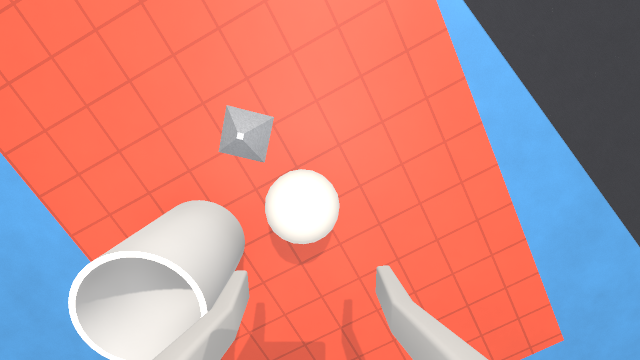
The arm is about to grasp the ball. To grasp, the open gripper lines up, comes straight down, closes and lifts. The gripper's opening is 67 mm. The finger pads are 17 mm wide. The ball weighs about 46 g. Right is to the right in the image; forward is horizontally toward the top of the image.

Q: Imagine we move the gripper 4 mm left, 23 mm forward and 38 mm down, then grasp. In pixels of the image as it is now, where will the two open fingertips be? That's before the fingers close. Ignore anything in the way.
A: [252, 216] and [356, 213]

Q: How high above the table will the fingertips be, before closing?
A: 47 mm

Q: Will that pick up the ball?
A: No
